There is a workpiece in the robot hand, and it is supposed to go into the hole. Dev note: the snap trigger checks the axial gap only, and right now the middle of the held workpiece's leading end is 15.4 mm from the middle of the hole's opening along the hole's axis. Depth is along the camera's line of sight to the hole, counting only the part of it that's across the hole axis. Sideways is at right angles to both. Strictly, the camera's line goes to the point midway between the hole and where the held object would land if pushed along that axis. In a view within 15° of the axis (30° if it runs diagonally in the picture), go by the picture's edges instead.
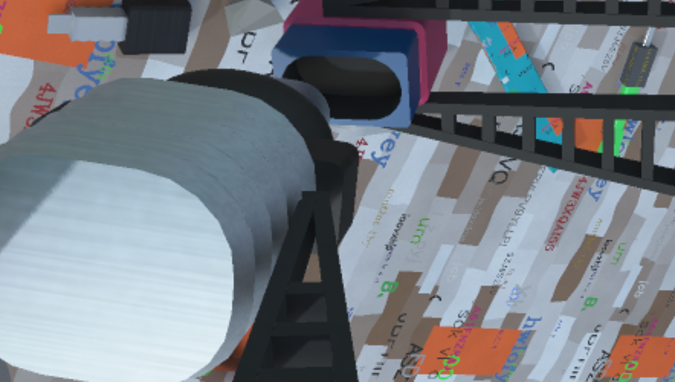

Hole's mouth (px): [341, 88]
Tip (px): [271, 108]
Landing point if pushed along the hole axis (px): [293, 74]
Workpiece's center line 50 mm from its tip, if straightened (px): [178, 250]
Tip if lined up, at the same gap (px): [322, 122]

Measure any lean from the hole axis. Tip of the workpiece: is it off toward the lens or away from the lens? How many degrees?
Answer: Away from the lens, 10°

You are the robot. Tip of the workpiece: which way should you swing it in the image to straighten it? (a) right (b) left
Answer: b

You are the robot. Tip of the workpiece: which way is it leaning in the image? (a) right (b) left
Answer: a

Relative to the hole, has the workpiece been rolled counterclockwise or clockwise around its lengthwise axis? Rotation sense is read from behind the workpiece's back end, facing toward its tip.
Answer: Clockwise

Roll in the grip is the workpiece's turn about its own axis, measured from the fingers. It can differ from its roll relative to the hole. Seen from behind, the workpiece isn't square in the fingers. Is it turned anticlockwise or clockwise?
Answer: clockwise

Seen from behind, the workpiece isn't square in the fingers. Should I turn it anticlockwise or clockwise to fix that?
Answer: anticlockwise
